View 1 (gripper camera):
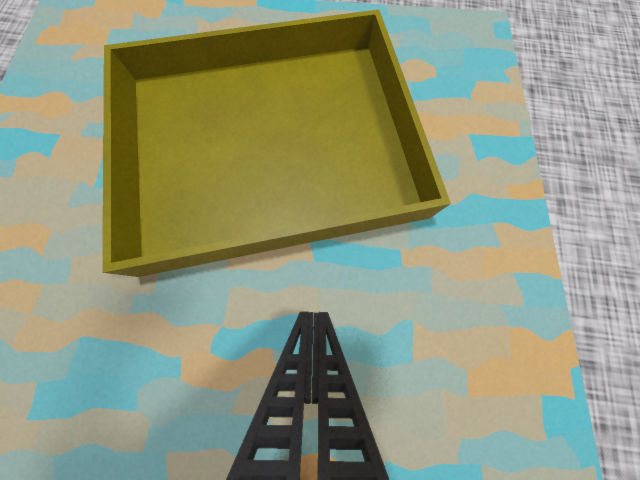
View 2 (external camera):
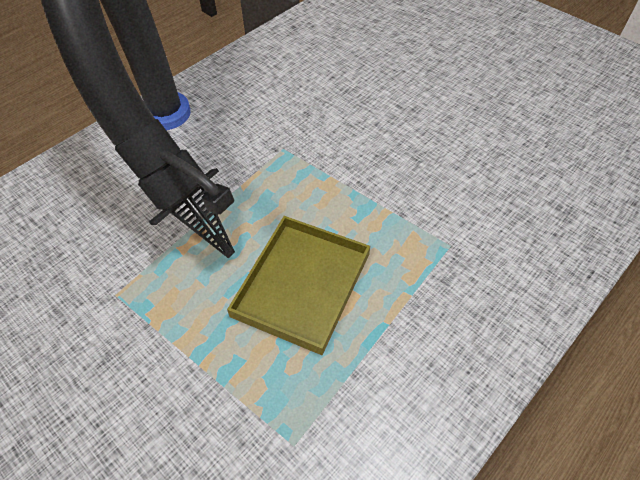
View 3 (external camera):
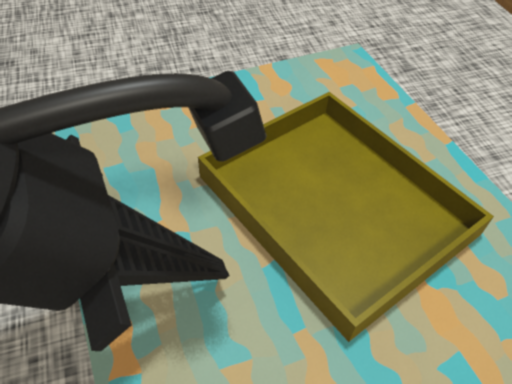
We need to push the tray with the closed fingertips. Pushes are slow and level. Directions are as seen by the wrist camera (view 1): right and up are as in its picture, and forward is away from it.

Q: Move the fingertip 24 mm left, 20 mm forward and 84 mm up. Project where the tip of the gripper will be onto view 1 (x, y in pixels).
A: (272, 156)

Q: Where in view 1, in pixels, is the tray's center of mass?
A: (269, 138)

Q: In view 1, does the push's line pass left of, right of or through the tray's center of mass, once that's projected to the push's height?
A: Through it

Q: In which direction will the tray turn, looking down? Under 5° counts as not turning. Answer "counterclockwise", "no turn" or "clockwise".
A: no turn

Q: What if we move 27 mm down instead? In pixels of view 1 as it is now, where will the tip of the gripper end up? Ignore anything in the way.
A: (313, 370)

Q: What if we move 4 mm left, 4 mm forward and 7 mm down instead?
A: (306, 326)

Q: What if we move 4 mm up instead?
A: (313, 306)

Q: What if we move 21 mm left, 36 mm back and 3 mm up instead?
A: (247, 341)

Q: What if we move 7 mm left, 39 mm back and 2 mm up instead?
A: (288, 349)

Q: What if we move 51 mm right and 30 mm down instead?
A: (419, 376)
